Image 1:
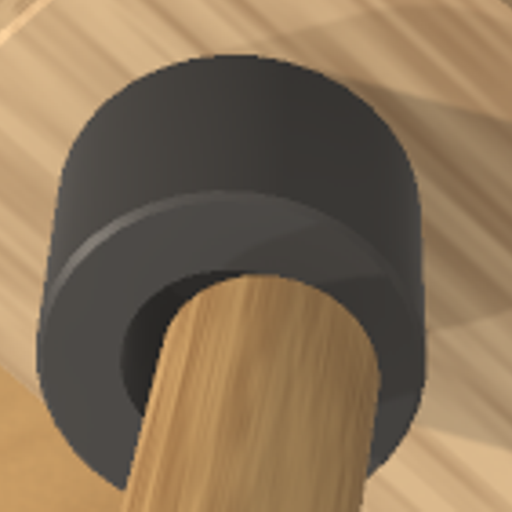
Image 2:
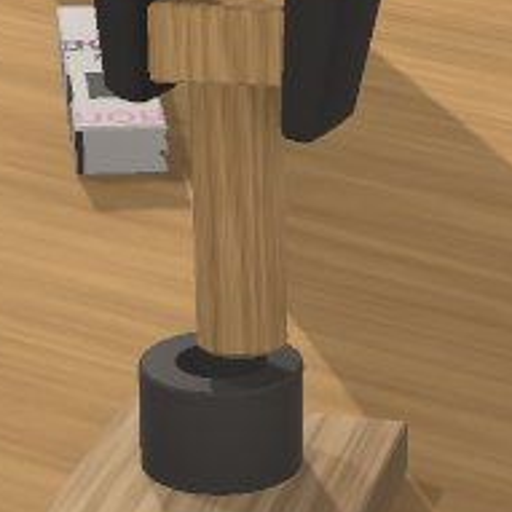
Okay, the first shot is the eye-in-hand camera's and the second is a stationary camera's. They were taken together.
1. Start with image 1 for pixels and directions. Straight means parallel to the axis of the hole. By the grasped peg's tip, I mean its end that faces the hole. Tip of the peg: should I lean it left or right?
Left.
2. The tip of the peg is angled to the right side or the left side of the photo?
It is angled to the right side.
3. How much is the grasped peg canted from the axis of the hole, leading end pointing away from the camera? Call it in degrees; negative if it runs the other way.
2
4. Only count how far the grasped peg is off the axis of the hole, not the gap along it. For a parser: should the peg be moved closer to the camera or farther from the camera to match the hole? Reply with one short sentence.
It should be moved farther from the camera.
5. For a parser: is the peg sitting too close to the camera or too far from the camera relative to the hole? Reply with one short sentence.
It is too close to the camera.
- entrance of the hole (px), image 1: [230, 364]
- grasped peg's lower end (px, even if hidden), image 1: [271, 363]
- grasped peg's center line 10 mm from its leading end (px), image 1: [248, 476]
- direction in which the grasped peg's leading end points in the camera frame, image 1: [0.14, -0.31, 0.94]
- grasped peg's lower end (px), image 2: [242, 346]
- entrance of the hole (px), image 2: [221, 360]
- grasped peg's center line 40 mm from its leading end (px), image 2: [234, 45]
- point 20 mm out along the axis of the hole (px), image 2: [220, 217]
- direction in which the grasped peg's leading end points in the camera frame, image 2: [-0.01, 0.96, 0.28]
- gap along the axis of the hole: 2.4 mm
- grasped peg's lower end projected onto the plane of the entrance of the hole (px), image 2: [242, 363]
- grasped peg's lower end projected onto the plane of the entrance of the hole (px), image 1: [272, 336]
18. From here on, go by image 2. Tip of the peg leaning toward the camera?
Yes
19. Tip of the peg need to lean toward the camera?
No
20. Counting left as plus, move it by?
2.8 mm
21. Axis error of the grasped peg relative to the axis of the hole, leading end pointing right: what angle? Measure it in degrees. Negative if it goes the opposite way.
1
